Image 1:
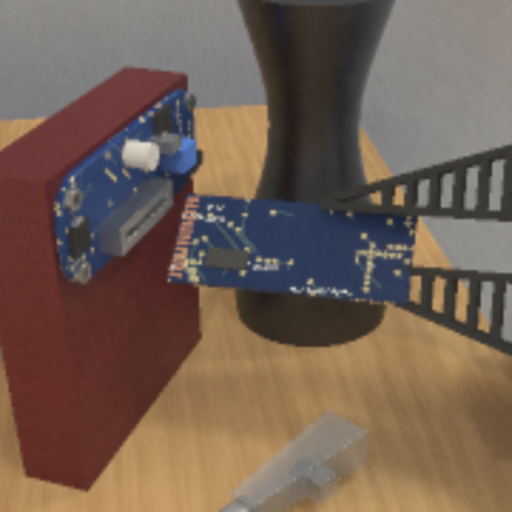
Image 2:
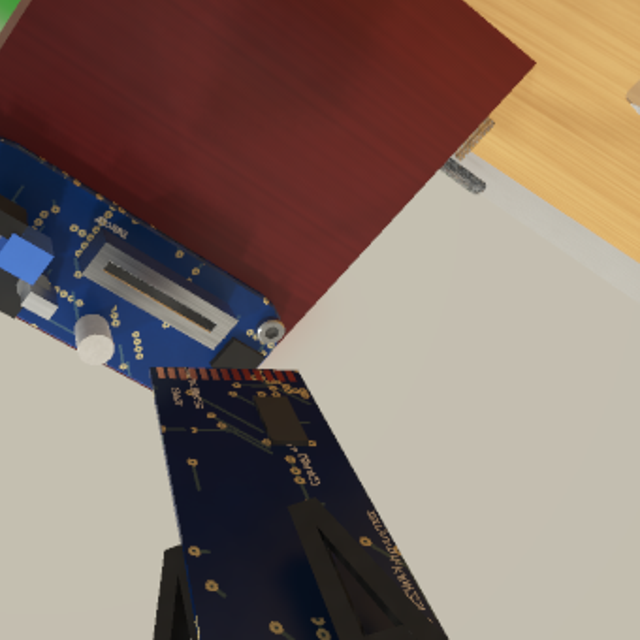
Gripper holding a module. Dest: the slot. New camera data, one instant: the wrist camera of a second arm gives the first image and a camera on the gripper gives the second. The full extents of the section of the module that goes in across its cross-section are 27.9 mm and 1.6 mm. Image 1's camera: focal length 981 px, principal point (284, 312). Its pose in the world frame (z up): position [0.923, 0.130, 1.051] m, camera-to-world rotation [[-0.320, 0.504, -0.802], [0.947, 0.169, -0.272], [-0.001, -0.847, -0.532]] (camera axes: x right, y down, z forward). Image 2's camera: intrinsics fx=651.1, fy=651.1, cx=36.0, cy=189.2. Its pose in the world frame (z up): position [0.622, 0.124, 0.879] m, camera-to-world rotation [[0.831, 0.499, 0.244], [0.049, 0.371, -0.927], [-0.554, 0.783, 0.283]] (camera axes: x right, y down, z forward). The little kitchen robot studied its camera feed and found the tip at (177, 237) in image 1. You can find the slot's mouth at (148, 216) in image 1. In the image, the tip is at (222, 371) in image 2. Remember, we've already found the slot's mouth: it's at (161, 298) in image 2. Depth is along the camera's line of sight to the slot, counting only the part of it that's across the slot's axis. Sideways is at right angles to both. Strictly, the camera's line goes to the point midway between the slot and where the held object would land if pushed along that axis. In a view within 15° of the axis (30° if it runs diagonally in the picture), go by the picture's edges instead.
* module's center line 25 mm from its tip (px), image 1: (263, 244)
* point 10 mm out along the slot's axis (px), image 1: (178, 221)
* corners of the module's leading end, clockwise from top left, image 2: (149, 366), (297, 369), (296, 376), (149, 373)
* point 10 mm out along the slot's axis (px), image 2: (173, 325)
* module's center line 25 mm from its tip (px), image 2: (257, 464)
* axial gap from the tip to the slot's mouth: 14.9 mm
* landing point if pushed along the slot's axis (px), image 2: (200, 327)
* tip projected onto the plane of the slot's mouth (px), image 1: (130, 229)

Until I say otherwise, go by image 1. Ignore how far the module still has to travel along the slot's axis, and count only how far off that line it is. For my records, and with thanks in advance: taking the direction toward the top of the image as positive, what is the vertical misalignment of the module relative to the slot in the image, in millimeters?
-4.6 mm

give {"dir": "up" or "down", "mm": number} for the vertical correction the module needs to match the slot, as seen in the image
{"dir": "up", "mm": 4.6}

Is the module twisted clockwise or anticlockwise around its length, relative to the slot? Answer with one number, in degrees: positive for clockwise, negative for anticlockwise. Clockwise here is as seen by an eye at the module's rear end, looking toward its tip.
-34

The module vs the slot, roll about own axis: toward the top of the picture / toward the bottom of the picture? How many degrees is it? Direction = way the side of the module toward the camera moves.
34 degrees down

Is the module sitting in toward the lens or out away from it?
in

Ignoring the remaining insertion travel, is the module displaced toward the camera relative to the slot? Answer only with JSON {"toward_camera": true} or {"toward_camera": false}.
{"toward_camera": true}

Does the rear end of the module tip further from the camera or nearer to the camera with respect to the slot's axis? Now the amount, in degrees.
6 degrees further

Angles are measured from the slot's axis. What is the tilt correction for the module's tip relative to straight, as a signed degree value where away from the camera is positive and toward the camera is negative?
+6°

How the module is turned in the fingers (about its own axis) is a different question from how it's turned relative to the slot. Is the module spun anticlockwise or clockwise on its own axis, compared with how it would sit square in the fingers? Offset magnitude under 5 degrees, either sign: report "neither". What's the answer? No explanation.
clockwise

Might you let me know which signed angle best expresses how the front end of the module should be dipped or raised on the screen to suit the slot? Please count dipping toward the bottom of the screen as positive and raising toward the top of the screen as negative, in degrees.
-4°

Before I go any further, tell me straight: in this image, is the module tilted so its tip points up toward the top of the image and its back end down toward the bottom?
No

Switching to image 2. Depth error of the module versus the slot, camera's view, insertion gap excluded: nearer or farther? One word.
farther

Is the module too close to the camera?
No.
